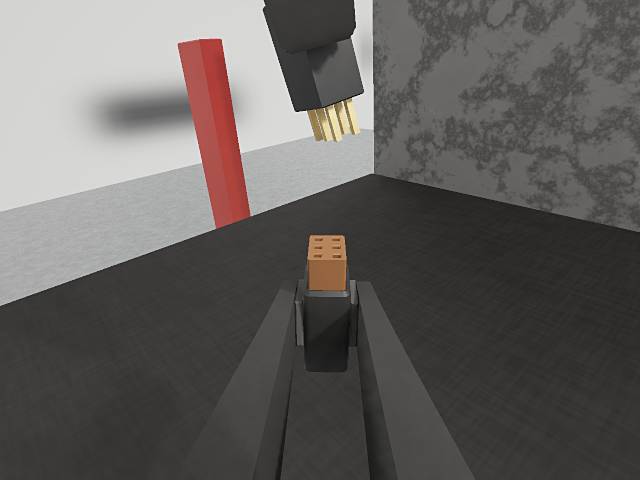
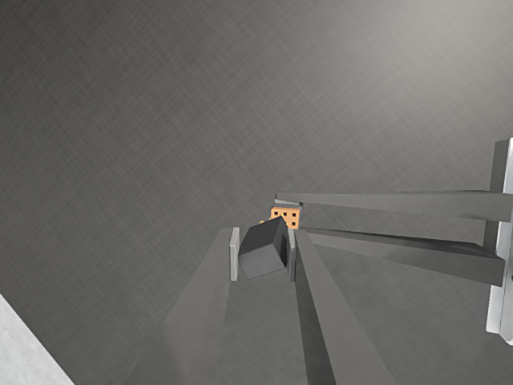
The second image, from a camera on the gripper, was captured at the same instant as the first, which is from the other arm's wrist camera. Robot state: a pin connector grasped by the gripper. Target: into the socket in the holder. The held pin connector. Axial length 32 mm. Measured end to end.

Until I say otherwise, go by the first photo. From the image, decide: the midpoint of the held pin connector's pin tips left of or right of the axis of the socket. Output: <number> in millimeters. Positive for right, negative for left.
2.3

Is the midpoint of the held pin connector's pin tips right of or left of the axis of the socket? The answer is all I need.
Right

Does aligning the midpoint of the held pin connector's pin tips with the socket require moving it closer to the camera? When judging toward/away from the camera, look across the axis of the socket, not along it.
Yes

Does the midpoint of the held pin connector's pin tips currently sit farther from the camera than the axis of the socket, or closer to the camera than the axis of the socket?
Farther

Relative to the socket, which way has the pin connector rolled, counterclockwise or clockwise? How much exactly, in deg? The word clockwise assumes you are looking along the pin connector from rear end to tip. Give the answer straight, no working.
Counterclockwise, 28°

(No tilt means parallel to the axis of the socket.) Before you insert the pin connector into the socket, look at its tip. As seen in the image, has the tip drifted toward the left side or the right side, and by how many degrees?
The right side, 17 degrees

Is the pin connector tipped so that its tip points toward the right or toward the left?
Its tip points toward the right.

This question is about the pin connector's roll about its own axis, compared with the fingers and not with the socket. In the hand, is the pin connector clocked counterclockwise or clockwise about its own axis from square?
Counterclockwise
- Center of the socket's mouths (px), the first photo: (327, 246)
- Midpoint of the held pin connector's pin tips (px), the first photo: (337, 136)
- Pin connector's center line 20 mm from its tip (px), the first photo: (313, 51)
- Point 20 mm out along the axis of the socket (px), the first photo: (327, 176)
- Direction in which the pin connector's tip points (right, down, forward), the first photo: [0.29, 0.88, 0.38]
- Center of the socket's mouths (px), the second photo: (284, 218)
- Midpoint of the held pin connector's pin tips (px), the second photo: (274, 223)
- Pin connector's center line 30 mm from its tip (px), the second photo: (261, 259)
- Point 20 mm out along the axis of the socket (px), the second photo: (280, 225)
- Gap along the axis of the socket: 29.4 mm
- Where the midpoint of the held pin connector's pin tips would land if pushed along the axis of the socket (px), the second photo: (280, 214)
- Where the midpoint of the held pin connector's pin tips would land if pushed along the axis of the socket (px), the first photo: (335, 243)

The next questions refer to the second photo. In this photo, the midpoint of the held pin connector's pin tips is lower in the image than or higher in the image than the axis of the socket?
Higher

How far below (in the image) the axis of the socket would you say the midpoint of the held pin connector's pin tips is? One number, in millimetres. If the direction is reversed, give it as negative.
-2.4
